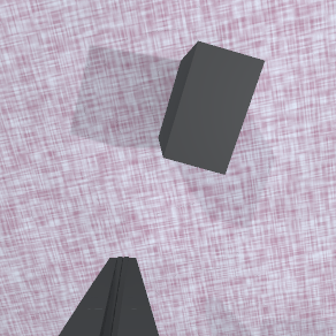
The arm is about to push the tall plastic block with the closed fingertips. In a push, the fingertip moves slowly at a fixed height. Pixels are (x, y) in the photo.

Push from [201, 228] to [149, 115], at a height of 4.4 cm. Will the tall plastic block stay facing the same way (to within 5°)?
No
